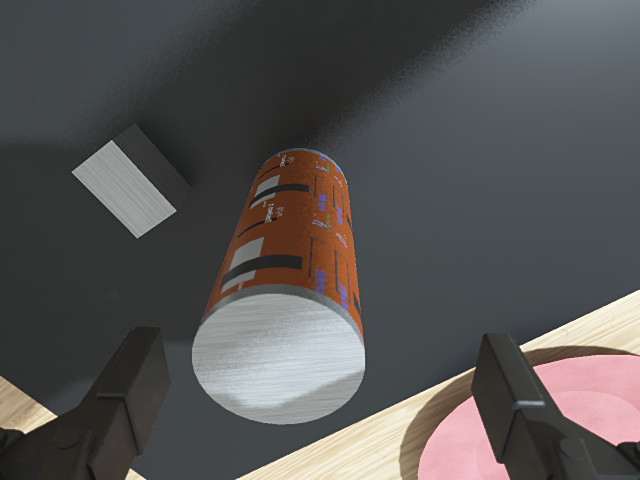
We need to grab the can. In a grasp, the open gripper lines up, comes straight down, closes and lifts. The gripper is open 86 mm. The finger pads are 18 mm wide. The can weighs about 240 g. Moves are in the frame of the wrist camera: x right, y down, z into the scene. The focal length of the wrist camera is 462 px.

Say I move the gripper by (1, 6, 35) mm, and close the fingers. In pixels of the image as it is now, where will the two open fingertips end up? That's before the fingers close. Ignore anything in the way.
(200, 347) and (444, 351)

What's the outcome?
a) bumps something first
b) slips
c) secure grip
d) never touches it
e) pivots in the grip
c

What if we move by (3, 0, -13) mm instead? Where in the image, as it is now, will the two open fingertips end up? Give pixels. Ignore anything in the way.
(163, 368) and (506, 375)

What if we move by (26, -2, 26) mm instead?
(270, 331) and (528, 336)

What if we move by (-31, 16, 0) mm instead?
(55, 413) and (364, 419)

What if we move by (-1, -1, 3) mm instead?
(166, 350) and (468, 355)

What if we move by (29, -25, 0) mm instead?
(271, 267) and (581, 273)

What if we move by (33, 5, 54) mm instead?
(294, 335) and (512, 339)
